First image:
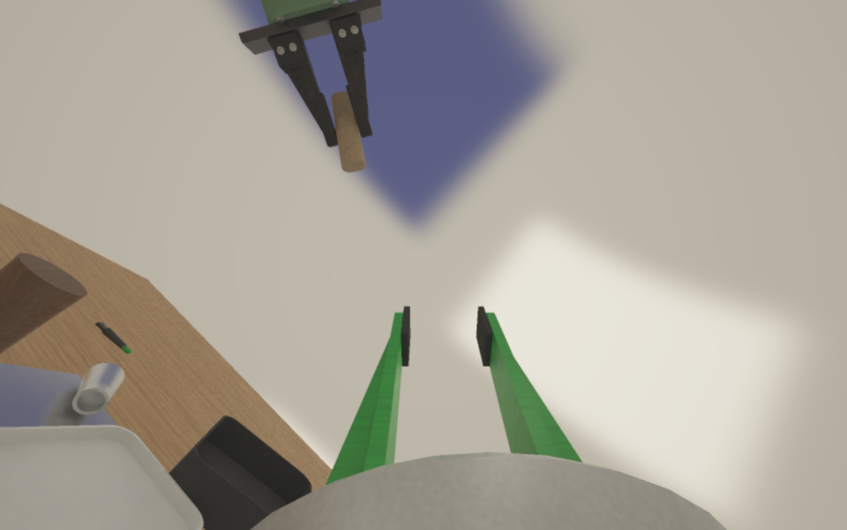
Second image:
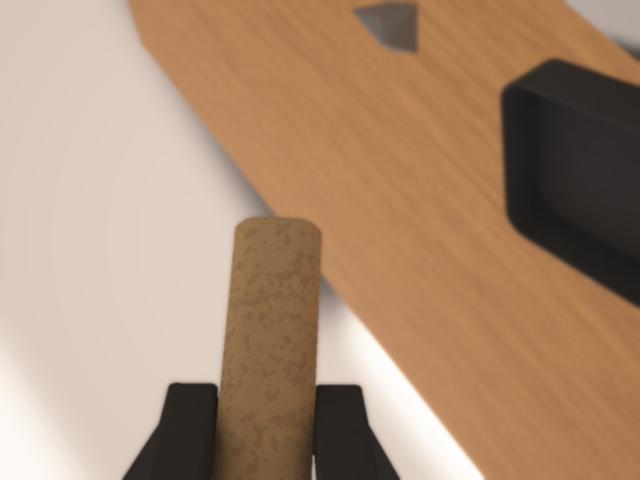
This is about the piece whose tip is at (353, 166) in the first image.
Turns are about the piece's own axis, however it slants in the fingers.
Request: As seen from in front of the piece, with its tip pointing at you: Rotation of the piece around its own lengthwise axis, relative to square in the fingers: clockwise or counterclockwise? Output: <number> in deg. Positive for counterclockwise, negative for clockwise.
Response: -4
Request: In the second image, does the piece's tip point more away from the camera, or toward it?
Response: Away
